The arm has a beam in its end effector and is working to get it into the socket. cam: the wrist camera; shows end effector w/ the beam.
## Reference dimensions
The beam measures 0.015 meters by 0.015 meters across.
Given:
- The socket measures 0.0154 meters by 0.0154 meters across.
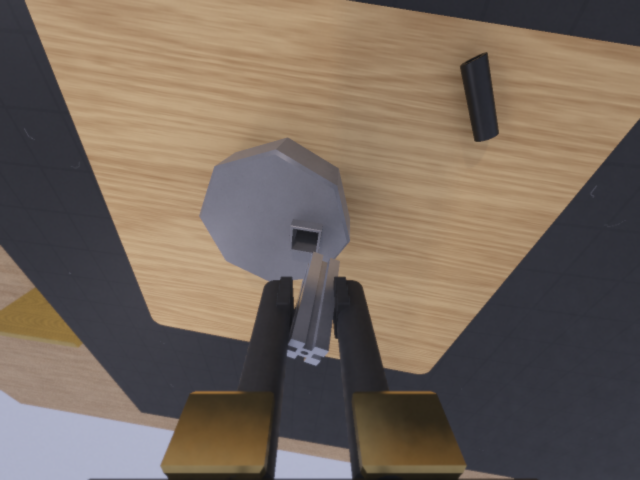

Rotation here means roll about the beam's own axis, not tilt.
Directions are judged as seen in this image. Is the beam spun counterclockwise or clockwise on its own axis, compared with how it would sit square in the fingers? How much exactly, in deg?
18.2° clockwise

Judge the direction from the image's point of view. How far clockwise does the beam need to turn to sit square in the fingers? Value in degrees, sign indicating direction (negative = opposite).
-18.2

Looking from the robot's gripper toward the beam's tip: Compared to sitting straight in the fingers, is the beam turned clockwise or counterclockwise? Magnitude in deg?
18.2° clockwise

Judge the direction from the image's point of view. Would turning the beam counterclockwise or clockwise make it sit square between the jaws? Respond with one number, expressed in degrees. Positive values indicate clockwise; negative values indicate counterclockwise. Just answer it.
-18.2
